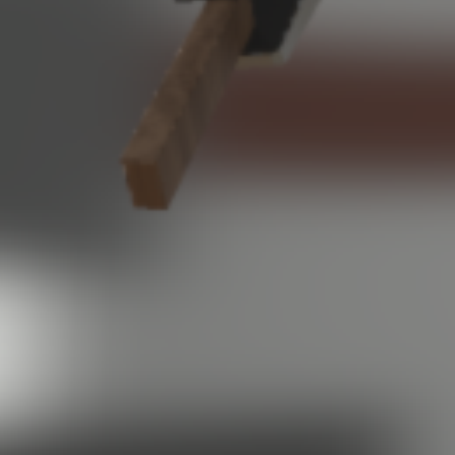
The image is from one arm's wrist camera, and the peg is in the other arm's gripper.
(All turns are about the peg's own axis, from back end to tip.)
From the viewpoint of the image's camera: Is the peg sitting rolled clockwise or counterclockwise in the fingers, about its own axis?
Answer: clockwise

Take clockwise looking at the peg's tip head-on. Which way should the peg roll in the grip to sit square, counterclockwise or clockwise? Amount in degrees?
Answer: counterclockwise, 12°

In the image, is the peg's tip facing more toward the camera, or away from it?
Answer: toward

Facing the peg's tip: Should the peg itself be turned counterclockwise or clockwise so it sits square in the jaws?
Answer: counterclockwise
